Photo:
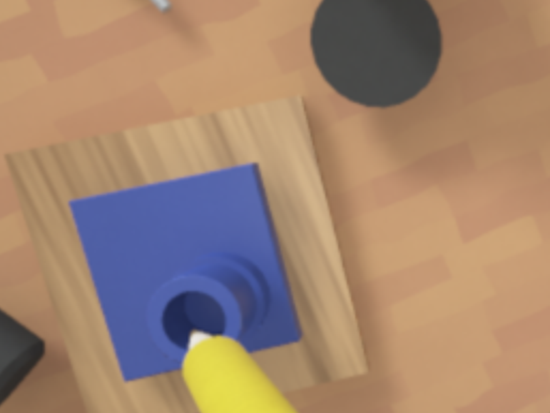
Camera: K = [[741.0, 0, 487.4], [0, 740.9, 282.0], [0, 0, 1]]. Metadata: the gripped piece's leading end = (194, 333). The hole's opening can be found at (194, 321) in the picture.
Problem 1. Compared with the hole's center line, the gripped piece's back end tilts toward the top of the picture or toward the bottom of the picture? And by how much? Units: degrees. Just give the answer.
down, 3 degrees
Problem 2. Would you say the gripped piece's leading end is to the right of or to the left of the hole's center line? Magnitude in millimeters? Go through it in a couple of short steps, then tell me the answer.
Leading end at (194, 333), hole at (194, 321)
Gap along the axis ≈ 8.5 mm
Pushed straight in, it lands at (202, 325)
Its miss has a component of 8.4 px to the right
Scale that way ≈ 4.23 px/mm
Offset = 8.4 / 4.23 = 2.0 mm
Final answer: right, 2.0 mm
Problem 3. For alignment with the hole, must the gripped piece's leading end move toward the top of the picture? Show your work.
Leading end at (194, 333), hole at (194, 321)
Gap along the axis ≈ 8.5 mm
Pushed straight in, it lands at (202, 325)
Its miss has a component of 4.9 px toward the bottom of the picture
Scale that way ≈ 3.98 px/mm
Offset = 4.9 / 3.98 = 1.2 mm
Final answer: yes
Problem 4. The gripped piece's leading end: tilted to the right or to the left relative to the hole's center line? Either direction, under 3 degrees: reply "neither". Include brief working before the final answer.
Leading end at (194, 333)
50 mm back along its center line: (237, 399)
If it were straight, that would be at (120, 397)
The difference has a component of 110.8 px to the right
At about 6.02 px/mm, that's 110.8 / 6.02 = 18.4 mm
Its back end leans asin(18.4 / 50) = 22° that way, so its leading end points to the left
Final answer: left
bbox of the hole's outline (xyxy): [162, 291, 225, 350]
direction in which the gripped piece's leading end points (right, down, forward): [-0.49, -0.18, 0.85]
